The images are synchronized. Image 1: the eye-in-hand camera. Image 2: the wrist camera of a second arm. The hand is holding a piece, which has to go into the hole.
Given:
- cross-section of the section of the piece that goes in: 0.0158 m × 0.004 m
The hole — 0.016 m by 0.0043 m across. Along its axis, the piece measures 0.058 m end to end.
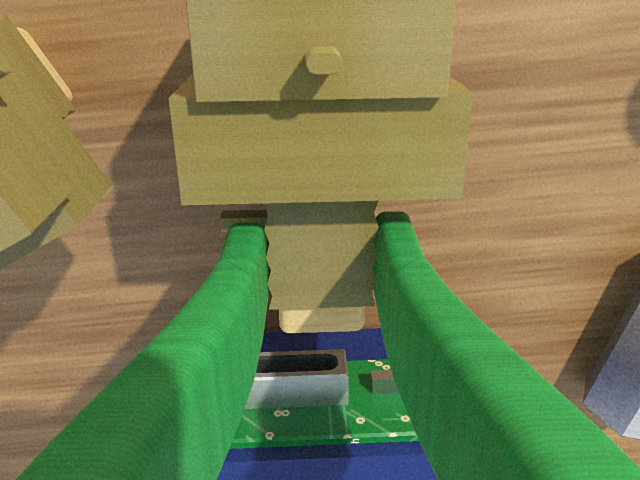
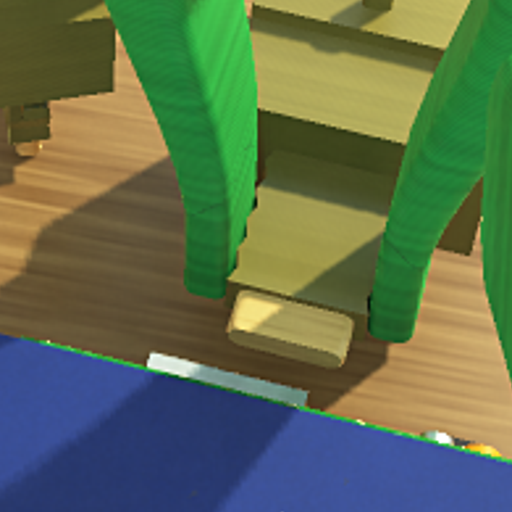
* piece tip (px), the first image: (321, 326)
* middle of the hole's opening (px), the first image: (293, 363)
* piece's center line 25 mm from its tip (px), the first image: (320, 201)
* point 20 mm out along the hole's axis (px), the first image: (289, 271)
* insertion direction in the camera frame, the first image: [0.02, 0.90, 0.43]
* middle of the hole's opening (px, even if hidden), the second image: (228, 387)
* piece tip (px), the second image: (284, 348)
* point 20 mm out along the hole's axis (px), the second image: (265, 262)
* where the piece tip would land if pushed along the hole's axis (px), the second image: (270, 399)
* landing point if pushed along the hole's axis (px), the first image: (322, 360)
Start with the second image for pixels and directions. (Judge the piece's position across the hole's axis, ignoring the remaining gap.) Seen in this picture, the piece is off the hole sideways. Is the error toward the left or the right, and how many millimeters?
Toward the right, 5.6 mm
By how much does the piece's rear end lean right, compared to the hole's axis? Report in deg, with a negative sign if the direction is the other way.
0
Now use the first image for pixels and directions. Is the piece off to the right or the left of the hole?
It's off to the right.
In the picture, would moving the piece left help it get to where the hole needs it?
Yes
